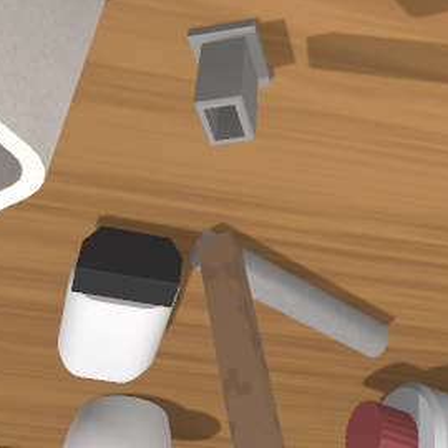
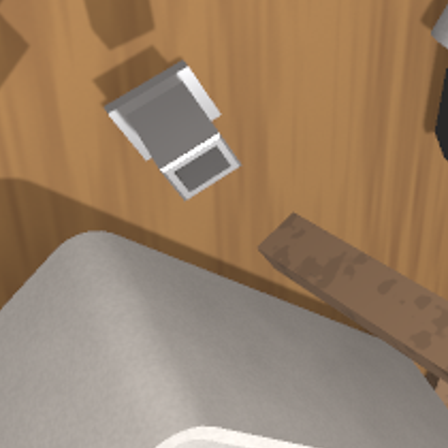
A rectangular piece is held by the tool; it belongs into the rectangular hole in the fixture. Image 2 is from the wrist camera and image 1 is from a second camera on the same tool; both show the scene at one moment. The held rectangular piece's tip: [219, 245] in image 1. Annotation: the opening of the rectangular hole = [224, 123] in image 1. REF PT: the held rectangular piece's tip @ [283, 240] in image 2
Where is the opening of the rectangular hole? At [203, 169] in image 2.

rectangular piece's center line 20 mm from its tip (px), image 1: [248, 390]
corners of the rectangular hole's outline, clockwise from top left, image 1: [203, 109], [234, 104], [245, 136], [215, 140]
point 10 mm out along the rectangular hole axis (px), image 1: [220, 169]
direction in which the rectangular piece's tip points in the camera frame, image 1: [-0.24, -0.75, 0.62]
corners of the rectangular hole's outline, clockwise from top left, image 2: [173, 172], [216, 145], [231, 166], [189, 192]
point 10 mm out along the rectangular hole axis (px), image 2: [228, 207]
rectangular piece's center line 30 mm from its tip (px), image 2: [417, 323]
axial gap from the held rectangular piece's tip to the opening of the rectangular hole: 21.1 mm
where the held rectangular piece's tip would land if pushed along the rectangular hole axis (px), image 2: [225, 156]
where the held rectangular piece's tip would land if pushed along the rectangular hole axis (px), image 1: [228, 139]
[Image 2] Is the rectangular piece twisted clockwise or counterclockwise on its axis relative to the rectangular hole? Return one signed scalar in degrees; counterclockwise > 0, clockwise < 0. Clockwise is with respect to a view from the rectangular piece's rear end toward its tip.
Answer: 2
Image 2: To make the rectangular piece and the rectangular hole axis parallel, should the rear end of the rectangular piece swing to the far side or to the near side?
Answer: far side
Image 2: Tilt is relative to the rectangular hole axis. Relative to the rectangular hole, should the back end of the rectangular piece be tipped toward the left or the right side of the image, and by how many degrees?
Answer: Toward the left side, 14 degrees
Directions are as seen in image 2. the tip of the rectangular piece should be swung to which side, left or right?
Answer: right
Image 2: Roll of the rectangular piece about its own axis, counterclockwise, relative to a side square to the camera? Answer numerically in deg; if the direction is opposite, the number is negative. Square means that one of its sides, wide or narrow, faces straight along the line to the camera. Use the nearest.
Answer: -15
